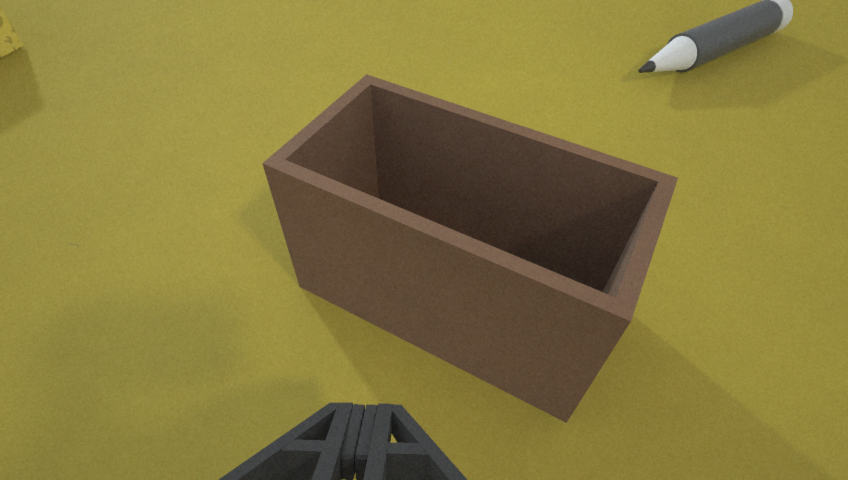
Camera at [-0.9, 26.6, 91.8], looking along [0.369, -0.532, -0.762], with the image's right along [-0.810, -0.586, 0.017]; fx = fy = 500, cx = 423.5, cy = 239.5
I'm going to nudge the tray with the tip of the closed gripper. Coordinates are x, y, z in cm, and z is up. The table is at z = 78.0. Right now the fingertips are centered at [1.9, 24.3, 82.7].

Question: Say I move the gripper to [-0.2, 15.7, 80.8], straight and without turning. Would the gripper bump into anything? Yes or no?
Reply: Yes

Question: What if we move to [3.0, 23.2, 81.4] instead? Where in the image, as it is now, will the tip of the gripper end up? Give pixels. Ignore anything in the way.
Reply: [363, 368]

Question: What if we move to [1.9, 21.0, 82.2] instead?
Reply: [461, 305]

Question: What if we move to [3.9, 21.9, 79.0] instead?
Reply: [375, 356]

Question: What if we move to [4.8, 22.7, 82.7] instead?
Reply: [310, 278]

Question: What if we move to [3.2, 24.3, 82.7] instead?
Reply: [313, 374]
